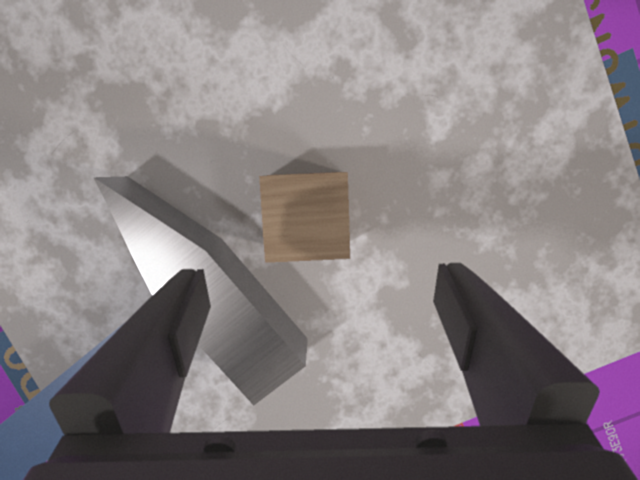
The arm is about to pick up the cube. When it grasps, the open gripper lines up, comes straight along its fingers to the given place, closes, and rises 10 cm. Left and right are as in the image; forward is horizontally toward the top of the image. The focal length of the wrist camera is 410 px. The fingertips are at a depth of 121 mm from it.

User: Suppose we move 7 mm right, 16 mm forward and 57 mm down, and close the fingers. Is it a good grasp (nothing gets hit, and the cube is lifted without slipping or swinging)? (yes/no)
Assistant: yes
